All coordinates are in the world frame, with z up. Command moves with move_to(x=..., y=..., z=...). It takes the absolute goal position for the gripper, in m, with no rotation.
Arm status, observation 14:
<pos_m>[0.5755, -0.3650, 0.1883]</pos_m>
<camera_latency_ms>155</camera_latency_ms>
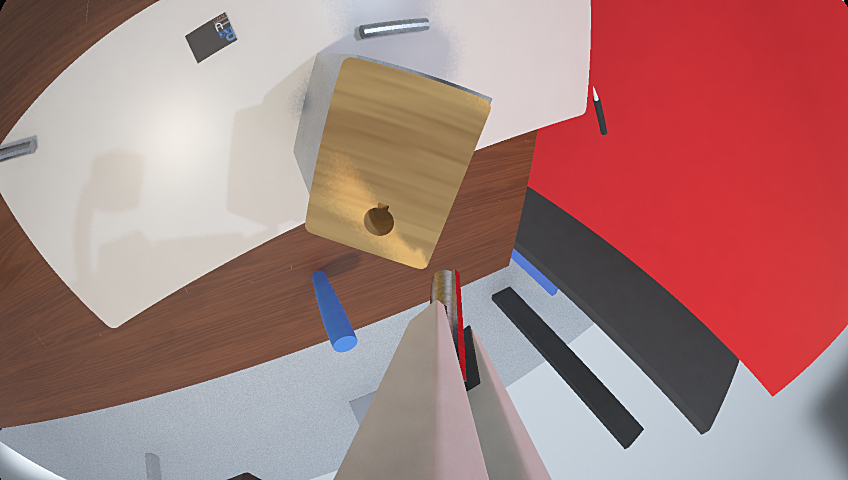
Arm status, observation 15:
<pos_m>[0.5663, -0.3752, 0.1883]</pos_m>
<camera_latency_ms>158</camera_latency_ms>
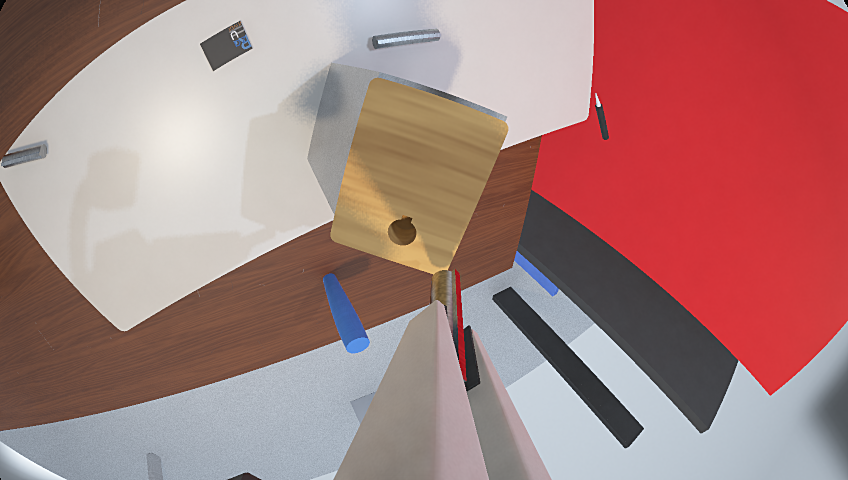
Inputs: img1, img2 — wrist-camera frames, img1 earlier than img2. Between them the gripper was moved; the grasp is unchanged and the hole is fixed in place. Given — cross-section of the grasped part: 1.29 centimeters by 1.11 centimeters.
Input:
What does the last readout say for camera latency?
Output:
158 ms

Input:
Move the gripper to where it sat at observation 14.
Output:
move_to(x=0.5755, y=-0.3650, z=0.1883)
